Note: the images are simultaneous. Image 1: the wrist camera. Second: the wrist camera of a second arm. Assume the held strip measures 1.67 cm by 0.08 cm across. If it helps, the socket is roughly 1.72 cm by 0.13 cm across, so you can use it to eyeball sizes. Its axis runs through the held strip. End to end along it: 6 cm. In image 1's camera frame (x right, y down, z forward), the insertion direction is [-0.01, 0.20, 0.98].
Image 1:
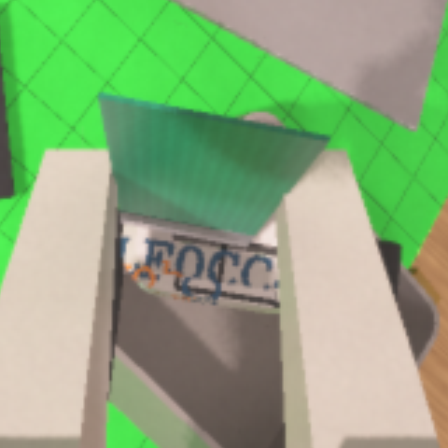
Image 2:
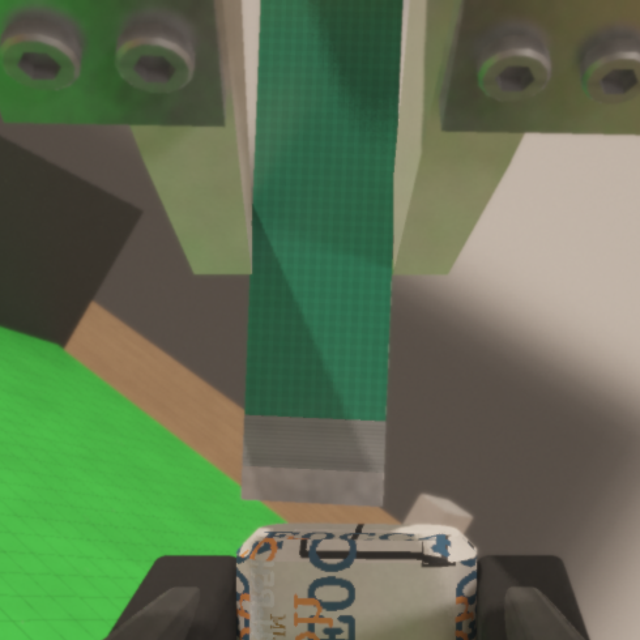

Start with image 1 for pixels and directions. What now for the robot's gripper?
Tilt the held strip's tail end 2° to the left, pivoting on its tip. Shift the held strip 7 mm to the right and 1 mm toward the bottom of the picture. Then slide it straight in.
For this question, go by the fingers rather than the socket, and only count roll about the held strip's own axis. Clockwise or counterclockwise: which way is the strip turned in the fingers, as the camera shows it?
clockwise
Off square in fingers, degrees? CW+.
+10°
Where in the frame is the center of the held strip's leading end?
[184, 232]
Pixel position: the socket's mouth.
[235, 244]
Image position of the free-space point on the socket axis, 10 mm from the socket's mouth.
[239, 235]
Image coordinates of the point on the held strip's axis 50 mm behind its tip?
[206, 148]
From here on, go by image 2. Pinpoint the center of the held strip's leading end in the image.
[311, 502]
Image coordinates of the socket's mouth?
[369, 531]
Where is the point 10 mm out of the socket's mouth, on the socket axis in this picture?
[370, 446]
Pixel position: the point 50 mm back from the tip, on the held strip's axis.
[328, 74]
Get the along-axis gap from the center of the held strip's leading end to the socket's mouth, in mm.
3 mm
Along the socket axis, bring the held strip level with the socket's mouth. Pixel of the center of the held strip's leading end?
[311, 530]
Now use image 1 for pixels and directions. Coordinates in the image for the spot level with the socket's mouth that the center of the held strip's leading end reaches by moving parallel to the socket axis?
[184, 235]
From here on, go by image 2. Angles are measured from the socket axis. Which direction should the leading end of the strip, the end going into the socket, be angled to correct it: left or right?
right
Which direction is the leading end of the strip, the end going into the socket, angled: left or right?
left
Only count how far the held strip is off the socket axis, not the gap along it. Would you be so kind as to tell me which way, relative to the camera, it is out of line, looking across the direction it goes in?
Away from the camera
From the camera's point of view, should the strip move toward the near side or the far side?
Toward the near side.
